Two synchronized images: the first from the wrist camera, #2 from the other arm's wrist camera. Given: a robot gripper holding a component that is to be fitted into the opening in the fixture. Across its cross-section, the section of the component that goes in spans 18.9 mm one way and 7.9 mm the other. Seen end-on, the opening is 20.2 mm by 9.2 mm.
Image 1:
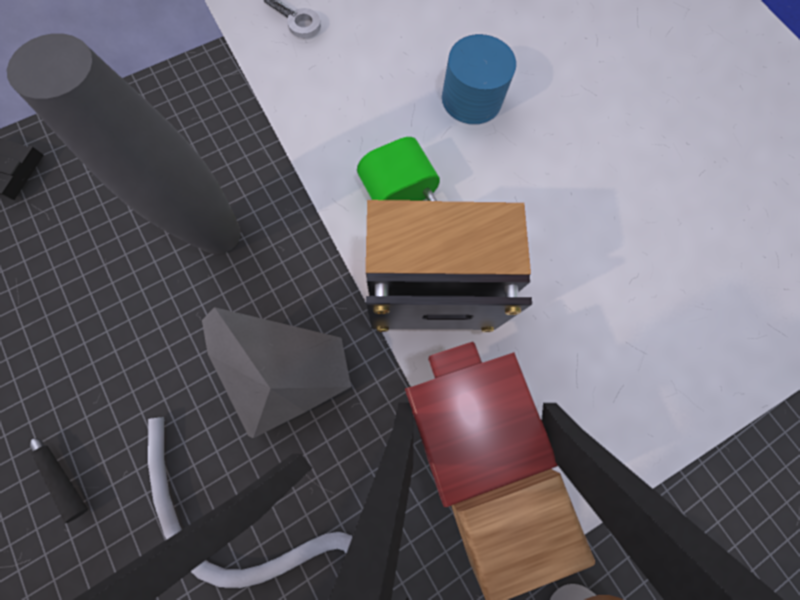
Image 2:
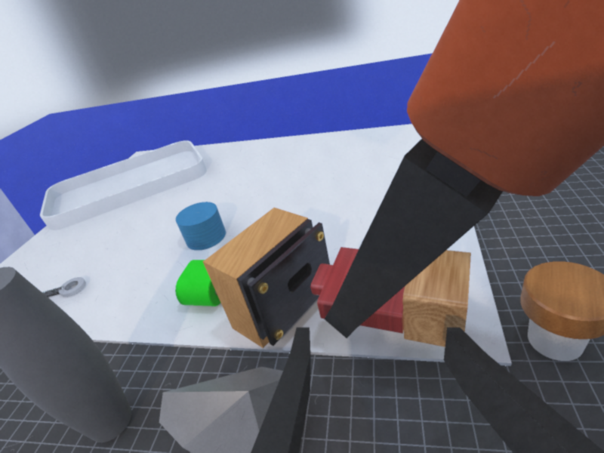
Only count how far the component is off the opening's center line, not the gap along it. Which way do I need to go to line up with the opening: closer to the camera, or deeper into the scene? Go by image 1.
Deeper into the scene.

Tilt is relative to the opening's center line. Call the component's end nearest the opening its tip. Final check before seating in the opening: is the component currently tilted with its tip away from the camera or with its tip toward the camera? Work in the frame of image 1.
It is tilted with its tip 4° toward the camera.

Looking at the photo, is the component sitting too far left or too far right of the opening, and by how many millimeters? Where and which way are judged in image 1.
Too far right, 0.7 mm

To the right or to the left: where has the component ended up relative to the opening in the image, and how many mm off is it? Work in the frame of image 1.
To the right, 0.7 mm

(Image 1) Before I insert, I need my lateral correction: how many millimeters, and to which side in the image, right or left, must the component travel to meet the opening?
0.7 mm, left

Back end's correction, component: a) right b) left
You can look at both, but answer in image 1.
b

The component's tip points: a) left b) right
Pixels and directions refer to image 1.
a

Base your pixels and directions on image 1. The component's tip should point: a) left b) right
b
